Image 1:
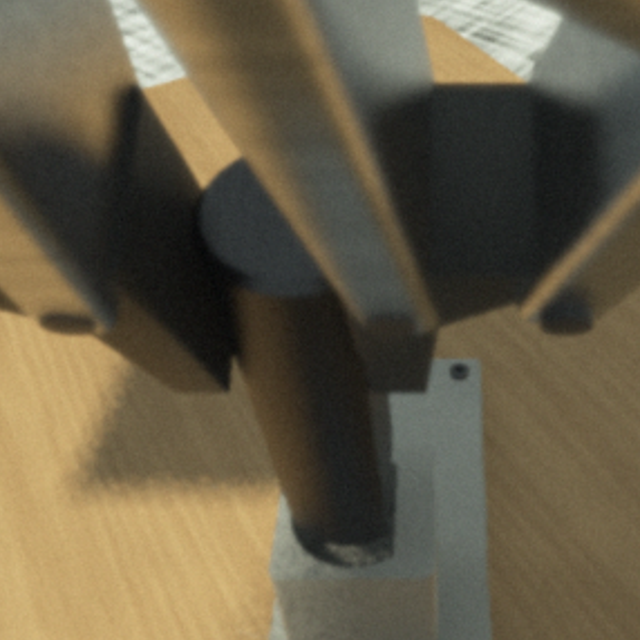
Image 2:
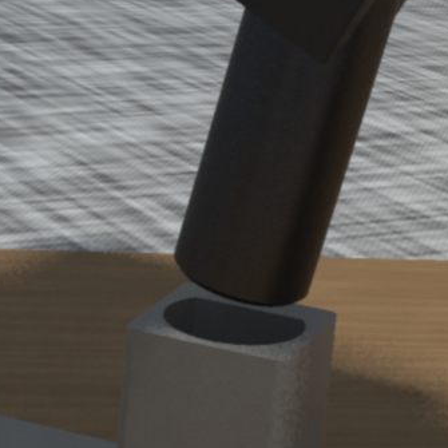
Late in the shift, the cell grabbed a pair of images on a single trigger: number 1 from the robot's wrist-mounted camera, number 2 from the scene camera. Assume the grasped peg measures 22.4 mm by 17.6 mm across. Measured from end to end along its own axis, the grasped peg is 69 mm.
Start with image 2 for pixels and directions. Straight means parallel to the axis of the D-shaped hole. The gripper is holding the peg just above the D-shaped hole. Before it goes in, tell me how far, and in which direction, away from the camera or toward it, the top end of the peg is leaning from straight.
3 degrees, toward the camera

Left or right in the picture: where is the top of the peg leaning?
Right

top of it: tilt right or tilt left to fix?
left
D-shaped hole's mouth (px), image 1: [356, 508]
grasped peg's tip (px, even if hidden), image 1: [353, 485]
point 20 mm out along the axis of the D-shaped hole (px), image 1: [347, 435]
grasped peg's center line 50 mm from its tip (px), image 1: [317, 310]
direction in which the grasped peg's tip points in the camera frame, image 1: [-0.01, 0.58, 0.81]
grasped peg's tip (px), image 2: [239, 278]
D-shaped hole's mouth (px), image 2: [234, 319]
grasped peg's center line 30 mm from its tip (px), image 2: [291, 105]
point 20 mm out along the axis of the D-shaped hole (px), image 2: [246, 200]
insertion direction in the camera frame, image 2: [-0.10, 0.96, 0.27]
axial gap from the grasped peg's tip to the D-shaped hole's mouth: 7.1 mm
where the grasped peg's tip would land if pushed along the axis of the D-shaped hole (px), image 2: [235, 320]
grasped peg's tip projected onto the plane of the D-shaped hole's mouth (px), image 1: [356, 509]
